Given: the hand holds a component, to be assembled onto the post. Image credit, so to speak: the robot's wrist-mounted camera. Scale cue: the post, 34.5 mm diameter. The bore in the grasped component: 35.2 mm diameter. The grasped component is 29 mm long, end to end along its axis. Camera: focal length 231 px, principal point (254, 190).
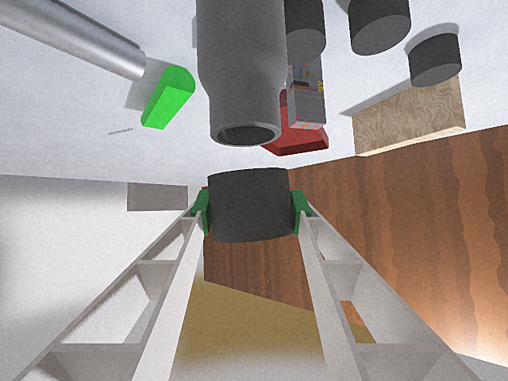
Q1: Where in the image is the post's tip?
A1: (246, 137)
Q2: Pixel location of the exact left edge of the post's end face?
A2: (212, 138)
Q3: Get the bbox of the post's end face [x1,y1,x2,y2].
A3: [211, 123, 279, 147]
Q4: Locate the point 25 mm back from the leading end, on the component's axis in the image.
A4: (252, 224)
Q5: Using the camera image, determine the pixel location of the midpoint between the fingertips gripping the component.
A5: (251, 200)
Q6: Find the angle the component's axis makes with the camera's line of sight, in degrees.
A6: 84 degrees
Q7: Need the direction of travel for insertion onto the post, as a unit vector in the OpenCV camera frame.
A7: [-0.05, -0.99, 0.10]
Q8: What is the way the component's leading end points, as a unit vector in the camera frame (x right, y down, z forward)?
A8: [-0.09, -1.00, 0.03]
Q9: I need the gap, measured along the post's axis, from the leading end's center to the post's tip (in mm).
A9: 17.8 mm
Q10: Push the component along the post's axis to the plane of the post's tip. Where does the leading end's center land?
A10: (246, 138)
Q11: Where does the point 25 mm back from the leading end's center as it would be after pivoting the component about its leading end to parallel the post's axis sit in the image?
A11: (250, 225)
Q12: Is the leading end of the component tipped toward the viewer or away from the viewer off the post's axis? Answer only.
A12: toward
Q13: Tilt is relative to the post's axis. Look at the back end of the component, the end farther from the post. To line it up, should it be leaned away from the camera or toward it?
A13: Toward it
